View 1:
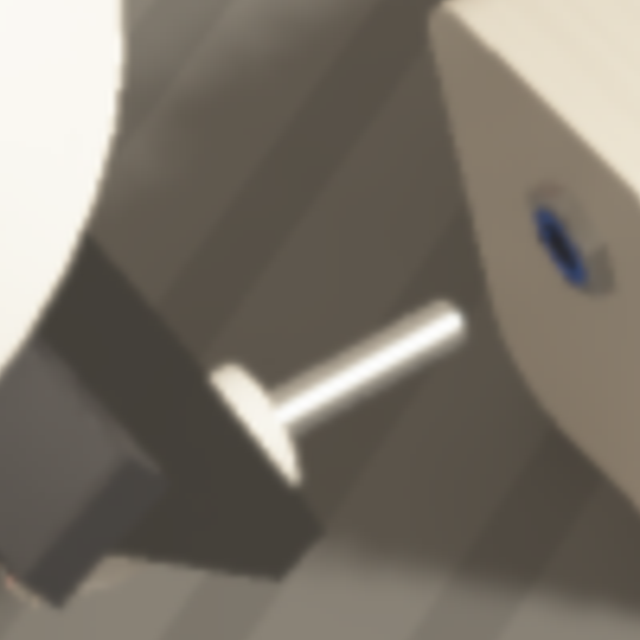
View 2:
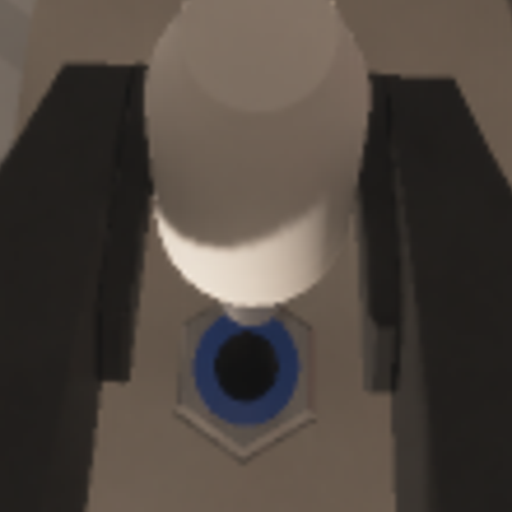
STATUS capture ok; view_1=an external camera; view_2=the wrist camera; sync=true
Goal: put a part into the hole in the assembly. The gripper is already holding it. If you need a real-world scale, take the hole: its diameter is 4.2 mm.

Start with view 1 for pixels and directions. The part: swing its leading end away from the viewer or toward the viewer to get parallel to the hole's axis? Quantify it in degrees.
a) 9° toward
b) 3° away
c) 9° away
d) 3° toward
d
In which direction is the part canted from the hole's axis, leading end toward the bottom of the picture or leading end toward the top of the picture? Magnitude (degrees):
down, 2°
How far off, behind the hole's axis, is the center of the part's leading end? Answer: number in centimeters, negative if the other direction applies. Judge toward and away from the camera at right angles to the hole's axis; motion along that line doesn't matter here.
0.1
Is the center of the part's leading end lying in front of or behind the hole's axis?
behind
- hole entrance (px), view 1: (560, 246)
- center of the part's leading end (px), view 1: (456, 319)
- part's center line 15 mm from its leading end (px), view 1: (292, 409)
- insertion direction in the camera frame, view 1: [0.81, -0.45, 0.37]
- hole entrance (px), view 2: (246, 366)
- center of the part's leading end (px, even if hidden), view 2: (252, 293)
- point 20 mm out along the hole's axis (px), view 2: (250, 254)
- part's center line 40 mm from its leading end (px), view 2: (258, 32)
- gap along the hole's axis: 1.0 cm
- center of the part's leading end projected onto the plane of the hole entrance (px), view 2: (249, 345)
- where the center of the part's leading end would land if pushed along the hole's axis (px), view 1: (561, 256)
